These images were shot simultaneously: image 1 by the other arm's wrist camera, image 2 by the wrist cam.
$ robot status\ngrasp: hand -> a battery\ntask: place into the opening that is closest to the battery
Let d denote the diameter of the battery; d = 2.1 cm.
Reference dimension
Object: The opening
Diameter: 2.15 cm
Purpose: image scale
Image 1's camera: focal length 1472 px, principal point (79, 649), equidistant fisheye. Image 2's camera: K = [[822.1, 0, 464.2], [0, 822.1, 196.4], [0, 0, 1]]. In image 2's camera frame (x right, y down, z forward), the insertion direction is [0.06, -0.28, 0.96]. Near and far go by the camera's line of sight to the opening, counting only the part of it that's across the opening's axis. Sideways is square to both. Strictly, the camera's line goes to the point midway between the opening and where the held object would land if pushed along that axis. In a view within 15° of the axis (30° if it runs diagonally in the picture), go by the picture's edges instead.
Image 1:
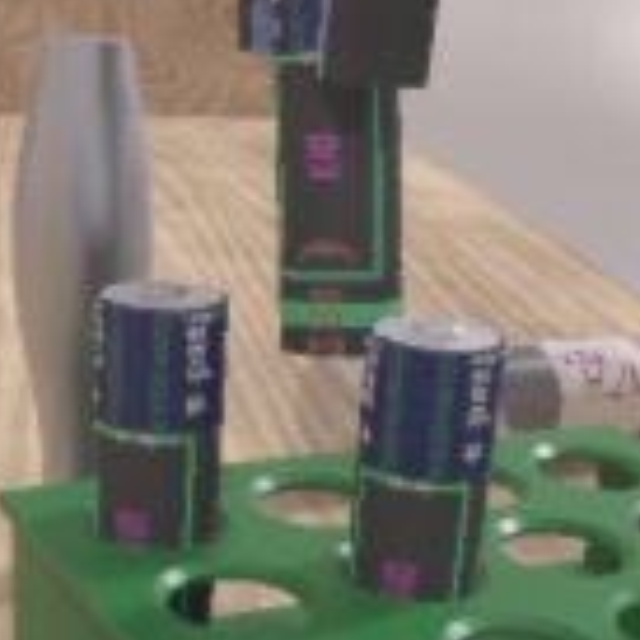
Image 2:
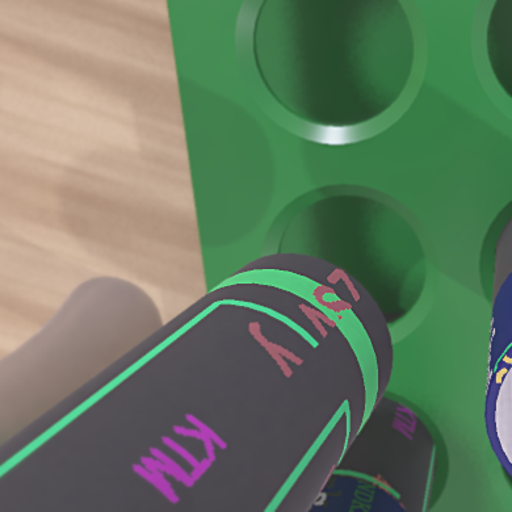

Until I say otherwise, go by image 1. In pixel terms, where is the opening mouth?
(317, 498)

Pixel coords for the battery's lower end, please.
(341, 350)

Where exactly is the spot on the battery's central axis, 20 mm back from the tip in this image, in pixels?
(340, 233)

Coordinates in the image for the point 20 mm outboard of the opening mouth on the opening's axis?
(326, 389)

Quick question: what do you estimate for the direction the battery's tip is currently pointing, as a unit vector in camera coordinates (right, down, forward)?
[0.04, 0.95, 0.31]

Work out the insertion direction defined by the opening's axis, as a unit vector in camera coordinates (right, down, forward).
[-0.01, 0.89, 0.46]

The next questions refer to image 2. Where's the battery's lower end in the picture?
(302, 342)

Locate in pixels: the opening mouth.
(349, 270)

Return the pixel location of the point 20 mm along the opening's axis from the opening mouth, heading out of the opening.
(316, 333)

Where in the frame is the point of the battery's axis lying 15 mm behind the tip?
(235, 413)

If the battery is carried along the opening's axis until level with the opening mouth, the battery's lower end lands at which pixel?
(350, 255)

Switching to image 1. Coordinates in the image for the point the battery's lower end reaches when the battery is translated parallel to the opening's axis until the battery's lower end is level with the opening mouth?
(329, 497)

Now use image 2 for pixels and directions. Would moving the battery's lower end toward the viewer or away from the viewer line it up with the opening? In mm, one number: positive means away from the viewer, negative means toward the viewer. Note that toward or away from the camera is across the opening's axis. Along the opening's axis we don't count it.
2.1

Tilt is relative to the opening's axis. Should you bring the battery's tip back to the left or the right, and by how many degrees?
The left, 9°

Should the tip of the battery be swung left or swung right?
It should be swung left.
